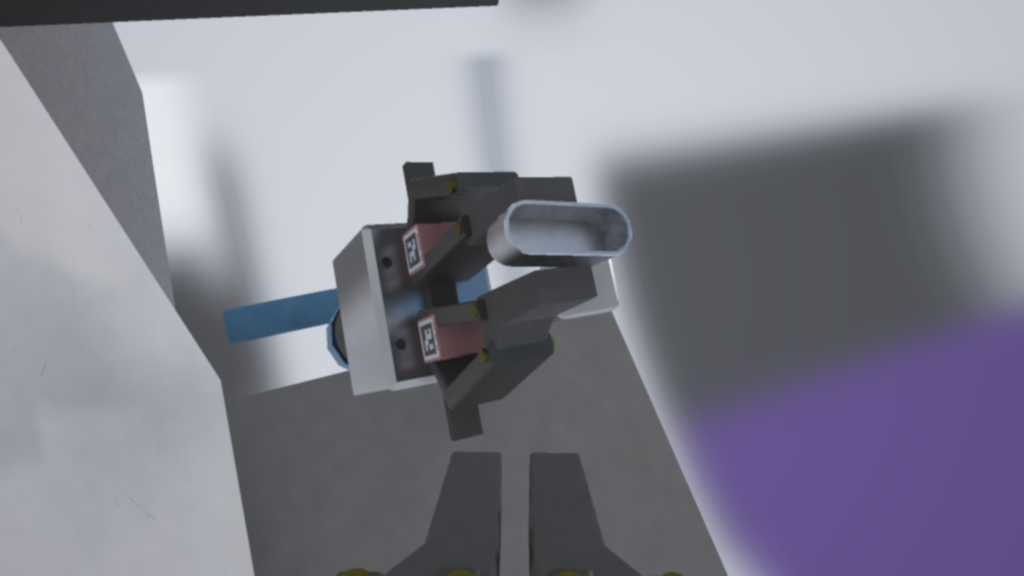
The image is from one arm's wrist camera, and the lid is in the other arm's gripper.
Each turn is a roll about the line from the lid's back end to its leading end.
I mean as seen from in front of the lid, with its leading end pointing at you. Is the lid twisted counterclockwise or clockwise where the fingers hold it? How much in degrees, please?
clockwise, 8°
